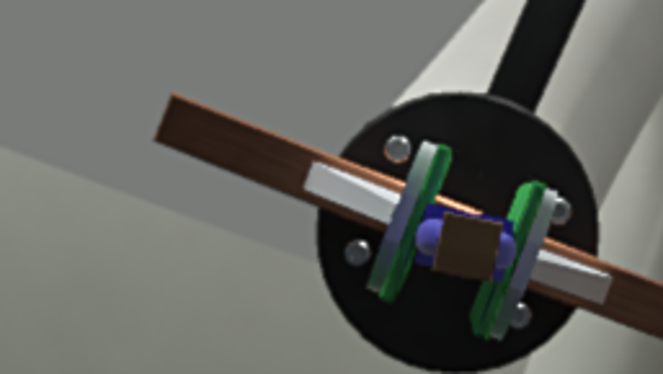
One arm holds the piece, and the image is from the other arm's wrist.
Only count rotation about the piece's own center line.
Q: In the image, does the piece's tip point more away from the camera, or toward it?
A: toward
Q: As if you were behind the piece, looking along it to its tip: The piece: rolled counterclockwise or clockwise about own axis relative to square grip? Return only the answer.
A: clockwise
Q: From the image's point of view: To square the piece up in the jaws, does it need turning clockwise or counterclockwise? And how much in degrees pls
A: 10° clockwise
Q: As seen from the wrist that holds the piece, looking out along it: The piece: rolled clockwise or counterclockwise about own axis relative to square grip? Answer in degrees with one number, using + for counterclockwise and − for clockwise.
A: -10
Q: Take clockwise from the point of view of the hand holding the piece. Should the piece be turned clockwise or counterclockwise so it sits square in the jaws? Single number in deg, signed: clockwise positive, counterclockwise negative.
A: -10
